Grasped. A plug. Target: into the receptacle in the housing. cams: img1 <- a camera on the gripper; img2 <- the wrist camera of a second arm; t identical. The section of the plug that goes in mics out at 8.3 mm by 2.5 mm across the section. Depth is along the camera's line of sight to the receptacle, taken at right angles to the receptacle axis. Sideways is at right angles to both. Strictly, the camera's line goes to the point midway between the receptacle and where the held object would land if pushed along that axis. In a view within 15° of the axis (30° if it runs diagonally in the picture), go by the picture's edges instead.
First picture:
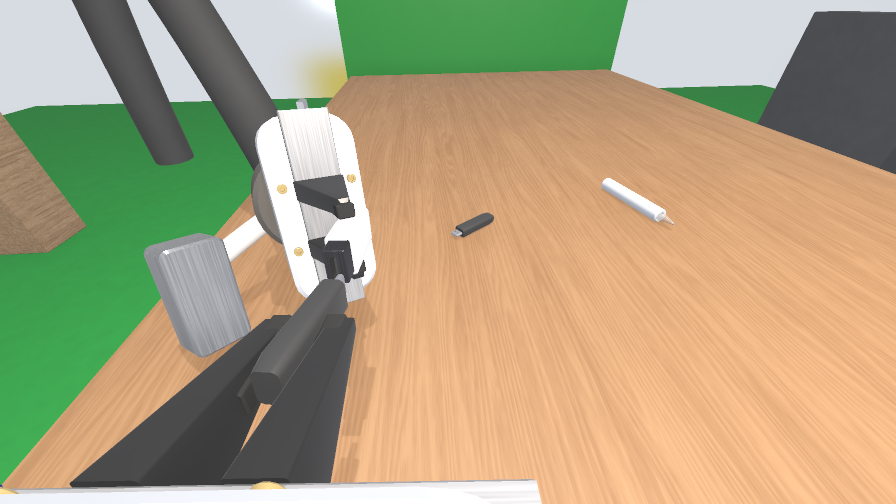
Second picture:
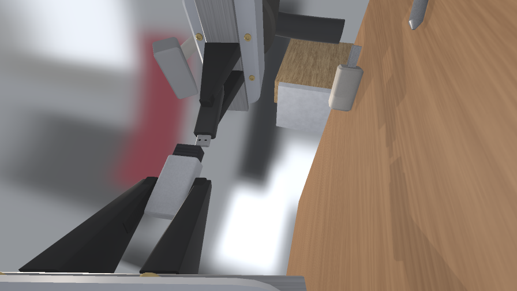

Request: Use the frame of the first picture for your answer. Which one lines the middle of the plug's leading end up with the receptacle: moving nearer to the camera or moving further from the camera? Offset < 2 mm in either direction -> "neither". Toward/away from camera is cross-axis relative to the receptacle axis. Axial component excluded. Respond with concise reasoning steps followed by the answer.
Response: The first picture: tip at (342, 283), receptacle at (335, 267)
The second picture: tip at (202, 146), receptacle at (191, 148)
Let g be the gap along the axis, d the offset away from the first picture's camera, and s the offset to the right in the first picture
s ≈ 4.4 mm
In the first picture it looks 4.2 mm out along the axis: 0.58 g + 0.81 d - 0.02 s = 4.2
In the second picture it looks 3.1 mm out along the axis: 0.89 g + 0.38 d - 0.23 s = 3.1
Solving: g = 3.4 mm, d = 2.9 mm
Final answer: Nearer

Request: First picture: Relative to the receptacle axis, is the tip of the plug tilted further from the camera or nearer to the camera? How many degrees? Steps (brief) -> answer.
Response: If it were straight, the plug would be seen about 37° from end-on
It's seen about 37° from end-on
Its tail end leans 37 - 37 = 0°
Final answer: 0°

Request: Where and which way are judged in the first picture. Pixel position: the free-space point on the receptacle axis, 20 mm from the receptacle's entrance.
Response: (317, 301)

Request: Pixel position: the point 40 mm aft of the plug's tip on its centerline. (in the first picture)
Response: (285, 364)

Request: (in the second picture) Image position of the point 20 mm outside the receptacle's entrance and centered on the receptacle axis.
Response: (201, 120)

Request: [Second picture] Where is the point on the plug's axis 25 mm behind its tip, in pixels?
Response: (210, 111)

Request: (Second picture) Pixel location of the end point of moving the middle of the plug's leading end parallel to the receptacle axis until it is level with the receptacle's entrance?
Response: (200, 151)

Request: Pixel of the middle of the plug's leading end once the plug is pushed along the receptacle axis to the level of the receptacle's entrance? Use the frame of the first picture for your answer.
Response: (344, 278)

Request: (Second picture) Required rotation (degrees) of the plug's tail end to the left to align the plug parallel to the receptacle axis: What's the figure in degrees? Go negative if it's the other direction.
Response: -6

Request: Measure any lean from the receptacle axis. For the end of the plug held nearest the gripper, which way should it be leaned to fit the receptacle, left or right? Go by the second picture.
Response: right
